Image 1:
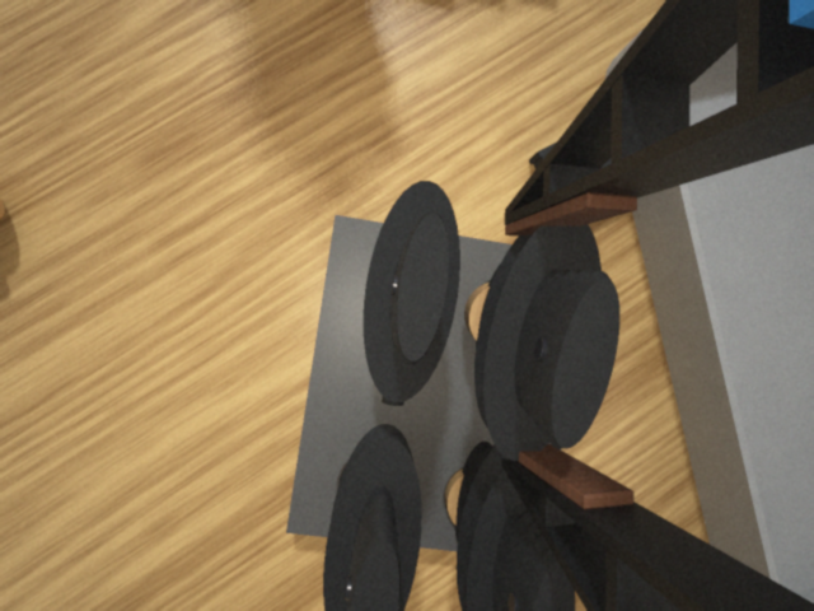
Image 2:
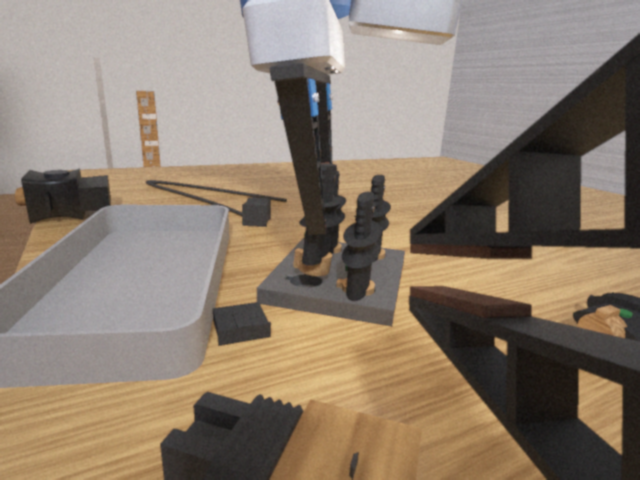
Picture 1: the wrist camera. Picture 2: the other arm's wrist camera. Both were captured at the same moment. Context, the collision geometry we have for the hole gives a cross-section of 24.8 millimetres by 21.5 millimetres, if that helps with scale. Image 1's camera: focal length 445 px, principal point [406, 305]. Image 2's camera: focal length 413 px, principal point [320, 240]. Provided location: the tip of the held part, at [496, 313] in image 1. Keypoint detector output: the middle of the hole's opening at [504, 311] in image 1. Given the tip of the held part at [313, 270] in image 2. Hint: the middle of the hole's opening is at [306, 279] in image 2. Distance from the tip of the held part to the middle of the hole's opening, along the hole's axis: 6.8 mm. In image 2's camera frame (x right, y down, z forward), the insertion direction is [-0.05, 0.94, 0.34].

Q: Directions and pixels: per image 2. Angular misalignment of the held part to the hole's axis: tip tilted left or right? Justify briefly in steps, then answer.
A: Tip at [313, 270]
50 mm back along its center line: [324, 195]
If it were straight, that would be at [317, 196]
The difference has a component of 6.9 px right
At about 1.61 px/mm, that's 6.9 / 1.61 = 4.3 mm
Its rear end leans asin(4.3 / 50) = 5° that way, so its tip points left
Final answer: left

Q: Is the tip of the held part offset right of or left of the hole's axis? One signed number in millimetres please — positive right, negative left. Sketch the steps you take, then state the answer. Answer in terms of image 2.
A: Tip at [313, 270], hole at [306, 279]
Gap along the axis ≈ 6.8 mm
Pushed straight in, it lands at [313, 279]
Its miss has a component of 7.3 px right
Scale that way ≈ 1.51 px/mm
Offset = 7.3 / 1.51 = 4.8 mm
Final answer: 4.8

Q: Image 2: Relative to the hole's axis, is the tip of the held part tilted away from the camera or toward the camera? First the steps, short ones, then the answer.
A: If it were straight, the held part would be seen about 66° from end-on
It's seen about 72° from end-on
Its rear end leans 72 - 66 = 6° away from the camera, so its tip points toward the camera
Final answer: toward

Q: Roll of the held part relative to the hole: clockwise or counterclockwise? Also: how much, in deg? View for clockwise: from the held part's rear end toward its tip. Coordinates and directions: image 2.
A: clockwise, 3°
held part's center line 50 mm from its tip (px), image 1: [547, 343]
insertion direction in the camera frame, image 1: [-0.08, 0.00, 1.00]
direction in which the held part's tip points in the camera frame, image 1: [-0.01, -0.10, 0.99]
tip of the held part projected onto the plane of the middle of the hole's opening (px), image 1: [490, 313]
